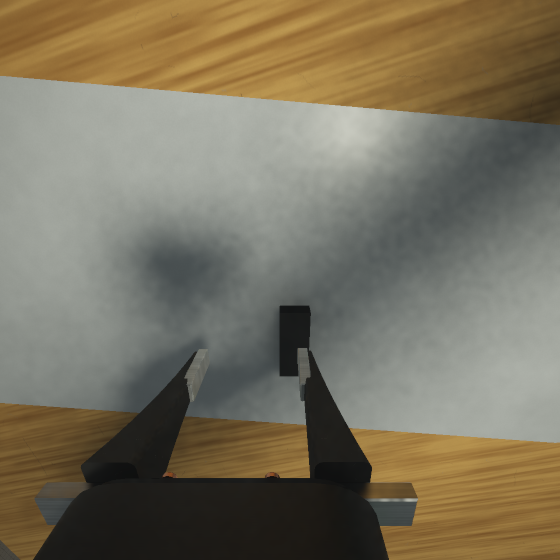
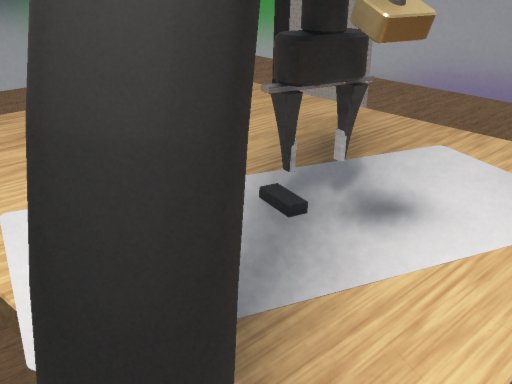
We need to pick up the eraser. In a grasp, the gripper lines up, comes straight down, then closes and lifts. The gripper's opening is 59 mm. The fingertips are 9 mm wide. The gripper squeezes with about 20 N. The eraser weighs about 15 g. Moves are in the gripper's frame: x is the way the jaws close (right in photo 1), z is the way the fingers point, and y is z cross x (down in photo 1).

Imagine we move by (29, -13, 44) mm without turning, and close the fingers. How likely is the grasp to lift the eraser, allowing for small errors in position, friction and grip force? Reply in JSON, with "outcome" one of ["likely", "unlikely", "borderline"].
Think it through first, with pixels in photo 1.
Open fingertips: (257, 309) and (331, 308)
Their height above the table: 3 mm
Way in: clear.
The fingers overlap it by 10 mm from their tips.
Width at the pads: 23 mm
Once gripped, the pads press on it head-on.
Weight: about 15 g
Center of mass: (294, 341), 28 mm horizontally from the middle of where it's gripped
The pads can hold that.
Answer: {"outcome": "likely"}

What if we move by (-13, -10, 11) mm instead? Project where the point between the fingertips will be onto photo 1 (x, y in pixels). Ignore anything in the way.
(234, 334)

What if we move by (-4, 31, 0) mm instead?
(250, 393)

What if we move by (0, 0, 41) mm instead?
(258, 324)

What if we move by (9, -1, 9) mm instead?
(267, 346)

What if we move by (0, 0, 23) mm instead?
(256, 336)

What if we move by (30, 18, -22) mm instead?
(299, 401)
